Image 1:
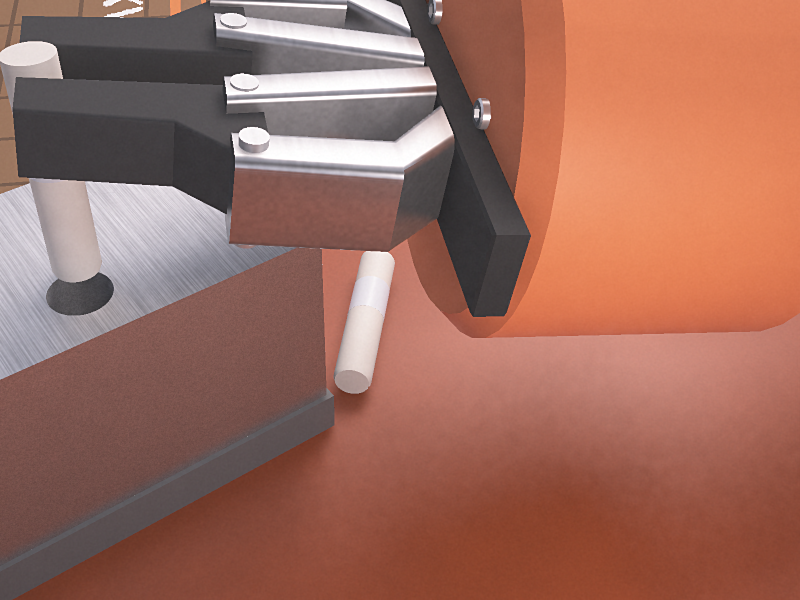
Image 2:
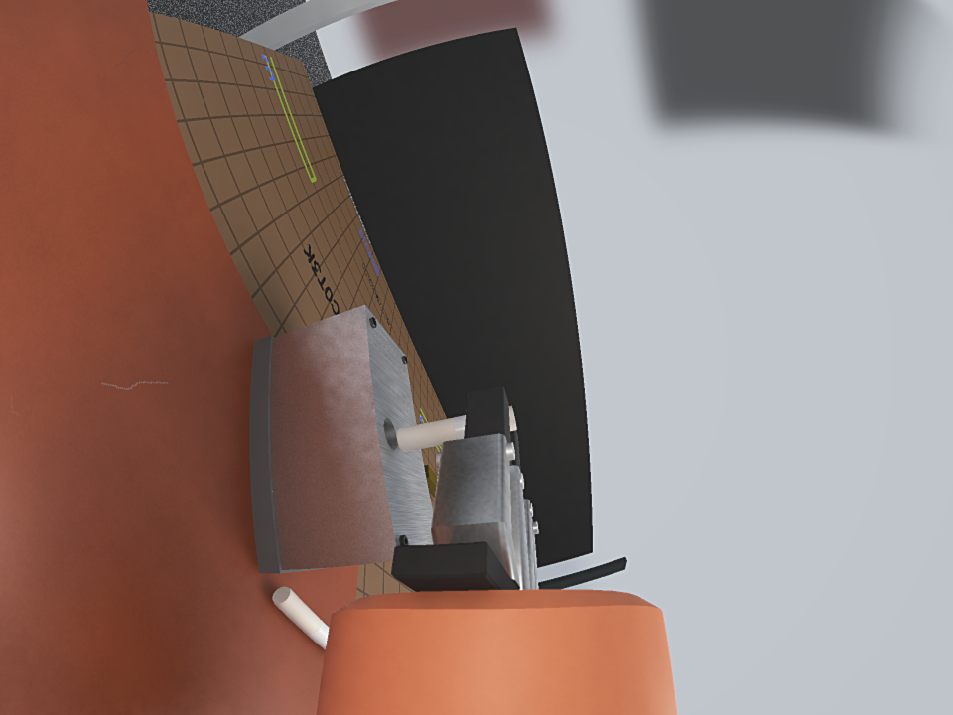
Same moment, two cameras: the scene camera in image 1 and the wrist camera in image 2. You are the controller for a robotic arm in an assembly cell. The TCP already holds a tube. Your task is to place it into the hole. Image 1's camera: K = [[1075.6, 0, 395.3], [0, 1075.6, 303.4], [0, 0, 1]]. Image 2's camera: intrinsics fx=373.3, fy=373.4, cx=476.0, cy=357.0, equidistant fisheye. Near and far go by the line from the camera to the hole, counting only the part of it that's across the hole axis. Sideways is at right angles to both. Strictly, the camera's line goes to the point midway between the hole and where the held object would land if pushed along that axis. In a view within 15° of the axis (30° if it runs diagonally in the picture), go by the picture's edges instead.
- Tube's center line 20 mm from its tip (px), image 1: (55, 174)
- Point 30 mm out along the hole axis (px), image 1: (46, 156)
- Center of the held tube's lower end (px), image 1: (77, 269)
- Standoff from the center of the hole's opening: 2 mm
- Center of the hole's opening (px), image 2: (390, 433)
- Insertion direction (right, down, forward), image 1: [-0.02, 0.72, 0.69]
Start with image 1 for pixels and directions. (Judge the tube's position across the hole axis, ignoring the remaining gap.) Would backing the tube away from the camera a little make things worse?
Yes
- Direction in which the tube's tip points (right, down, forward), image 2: [-0.98, 0.20, 0.00]
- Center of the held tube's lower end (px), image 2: (400, 440)
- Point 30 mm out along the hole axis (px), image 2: (471, 413)
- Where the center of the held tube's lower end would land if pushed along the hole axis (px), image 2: (395, 441)
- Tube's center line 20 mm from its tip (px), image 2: (453, 430)
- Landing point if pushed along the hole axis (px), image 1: (79, 275)
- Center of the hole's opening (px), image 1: (80, 292)
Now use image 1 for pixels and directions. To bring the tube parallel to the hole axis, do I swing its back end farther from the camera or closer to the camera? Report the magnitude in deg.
6 degrees closer
